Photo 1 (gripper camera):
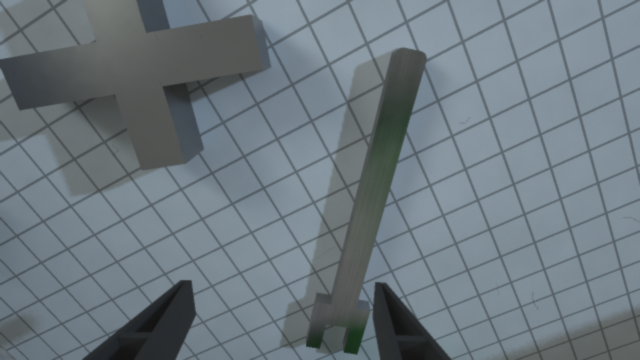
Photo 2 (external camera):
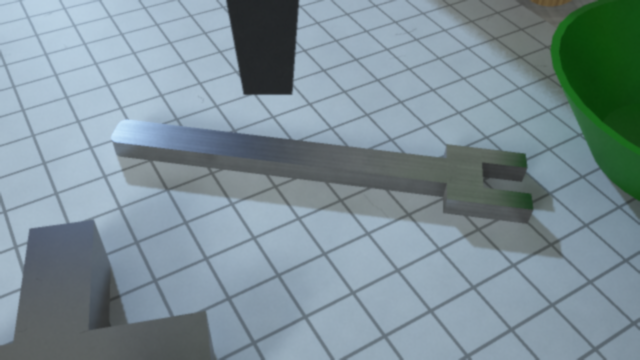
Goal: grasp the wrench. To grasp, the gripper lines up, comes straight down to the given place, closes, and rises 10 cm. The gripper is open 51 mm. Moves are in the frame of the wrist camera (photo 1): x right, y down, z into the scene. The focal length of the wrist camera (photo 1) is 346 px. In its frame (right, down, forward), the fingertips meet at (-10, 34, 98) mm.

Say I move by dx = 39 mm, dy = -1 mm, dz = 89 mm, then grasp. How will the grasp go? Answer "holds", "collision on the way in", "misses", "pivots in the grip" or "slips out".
holds

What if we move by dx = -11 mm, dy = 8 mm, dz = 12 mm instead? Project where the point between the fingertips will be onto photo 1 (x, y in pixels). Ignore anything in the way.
(252, 312)

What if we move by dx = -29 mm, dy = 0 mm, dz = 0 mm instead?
(181, 298)

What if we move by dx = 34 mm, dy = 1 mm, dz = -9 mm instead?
(411, 314)
